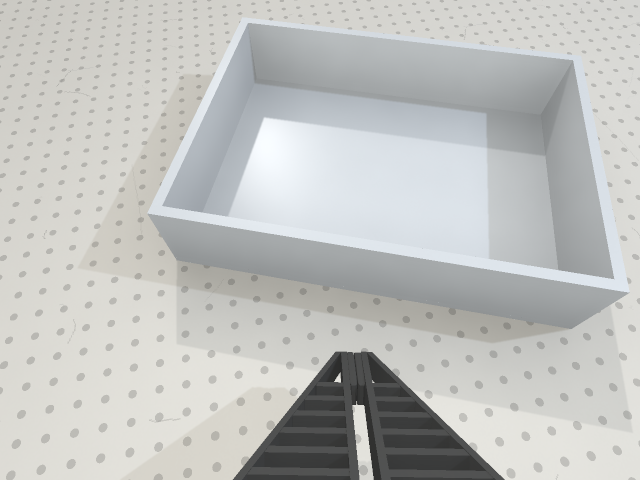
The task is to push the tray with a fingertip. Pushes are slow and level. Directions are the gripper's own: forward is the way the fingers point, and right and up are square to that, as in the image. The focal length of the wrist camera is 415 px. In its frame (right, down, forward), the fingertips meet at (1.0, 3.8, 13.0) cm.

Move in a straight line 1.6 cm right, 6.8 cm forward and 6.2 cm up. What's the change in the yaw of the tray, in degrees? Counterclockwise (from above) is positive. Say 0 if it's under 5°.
0

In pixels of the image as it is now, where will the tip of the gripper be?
(384, 142)
